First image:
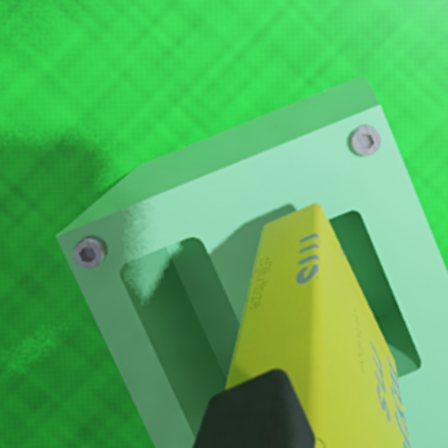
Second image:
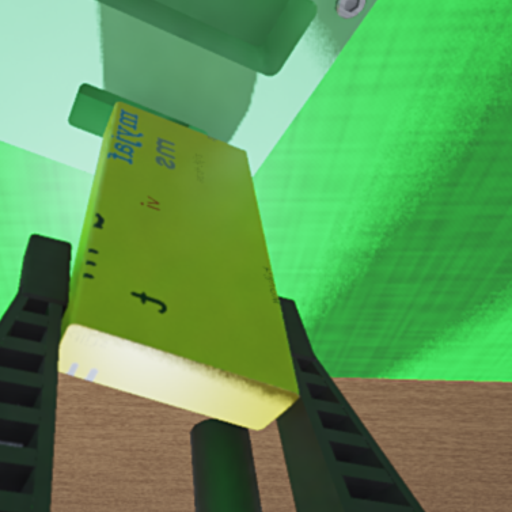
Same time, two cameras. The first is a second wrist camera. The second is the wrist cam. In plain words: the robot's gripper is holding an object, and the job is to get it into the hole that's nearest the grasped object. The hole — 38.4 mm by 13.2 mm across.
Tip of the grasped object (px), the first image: [330, 297]
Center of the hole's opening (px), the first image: [362, 300]
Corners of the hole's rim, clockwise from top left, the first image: [299, 231], [358, 207], [424, 367], [367, 390]
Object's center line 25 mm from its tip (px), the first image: [333, 411]
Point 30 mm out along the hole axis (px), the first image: [377, 420]
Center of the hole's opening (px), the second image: [137, 128]
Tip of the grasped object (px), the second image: [174, 145]
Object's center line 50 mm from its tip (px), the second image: [174, 271]
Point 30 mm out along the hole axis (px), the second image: [136, 188]
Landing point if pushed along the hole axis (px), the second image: [173, 128]
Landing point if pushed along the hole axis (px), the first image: [329, 269]
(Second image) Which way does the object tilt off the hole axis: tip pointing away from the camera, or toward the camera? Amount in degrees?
Away, 1 deg
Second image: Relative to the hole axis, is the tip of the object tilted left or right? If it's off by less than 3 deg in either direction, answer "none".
none
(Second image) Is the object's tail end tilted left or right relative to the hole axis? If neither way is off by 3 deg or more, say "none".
none
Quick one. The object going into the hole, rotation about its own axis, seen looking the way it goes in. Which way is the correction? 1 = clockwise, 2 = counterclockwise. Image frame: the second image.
1
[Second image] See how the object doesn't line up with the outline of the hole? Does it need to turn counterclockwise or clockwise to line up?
clockwise
